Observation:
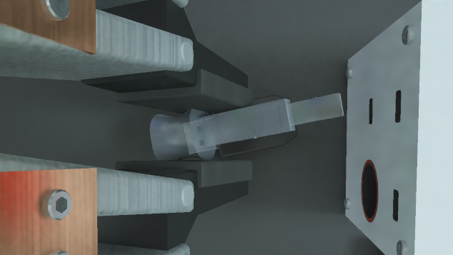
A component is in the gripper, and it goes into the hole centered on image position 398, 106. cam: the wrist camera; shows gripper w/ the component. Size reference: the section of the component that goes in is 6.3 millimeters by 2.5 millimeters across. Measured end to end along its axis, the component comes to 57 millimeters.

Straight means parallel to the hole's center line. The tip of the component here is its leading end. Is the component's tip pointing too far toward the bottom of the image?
No
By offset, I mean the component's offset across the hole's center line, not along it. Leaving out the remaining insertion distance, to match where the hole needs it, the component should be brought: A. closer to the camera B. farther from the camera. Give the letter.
A
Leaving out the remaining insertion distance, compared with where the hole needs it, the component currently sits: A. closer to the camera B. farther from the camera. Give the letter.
B
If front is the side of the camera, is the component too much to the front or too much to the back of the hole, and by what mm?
Too much to the back, 14.1 mm.
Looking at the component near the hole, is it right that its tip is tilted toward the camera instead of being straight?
Yes
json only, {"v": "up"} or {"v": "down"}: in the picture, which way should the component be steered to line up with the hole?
{"v": "down"}
